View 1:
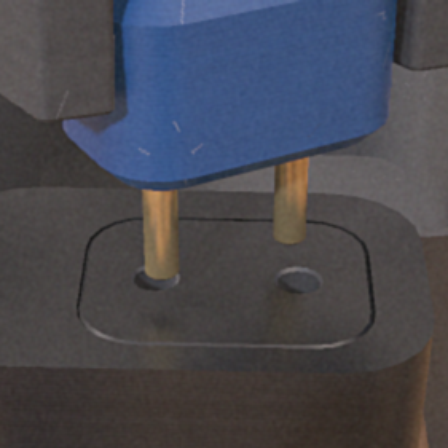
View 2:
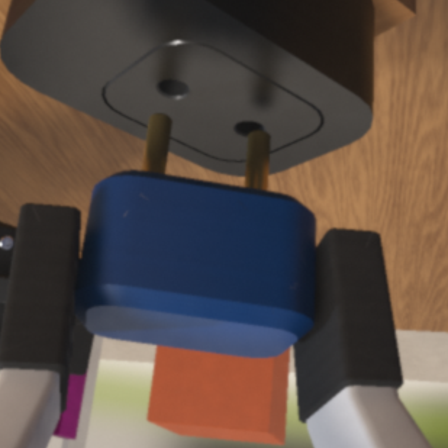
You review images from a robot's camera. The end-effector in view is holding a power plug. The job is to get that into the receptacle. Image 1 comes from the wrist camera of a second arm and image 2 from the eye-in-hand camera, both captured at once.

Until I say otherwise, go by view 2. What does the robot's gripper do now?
Swing the power plug's back end 3° further from the camera, pivoting on its tip. Roll it 30° clockwise, as seen from its back end. Then guide it straight in.
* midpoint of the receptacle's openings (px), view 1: (226, 278)
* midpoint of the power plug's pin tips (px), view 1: (227, 256)
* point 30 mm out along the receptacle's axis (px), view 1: (231, 68)
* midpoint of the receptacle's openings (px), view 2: (212, 110)
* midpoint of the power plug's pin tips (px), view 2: (210, 126)
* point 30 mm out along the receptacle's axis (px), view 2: (195, 257)
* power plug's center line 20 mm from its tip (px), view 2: (200, 221)
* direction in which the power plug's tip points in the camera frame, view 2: [0.10, -0.90, 0.43]
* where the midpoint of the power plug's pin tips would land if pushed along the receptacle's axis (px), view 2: (212, 110)
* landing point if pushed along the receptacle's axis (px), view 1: (226, 279)
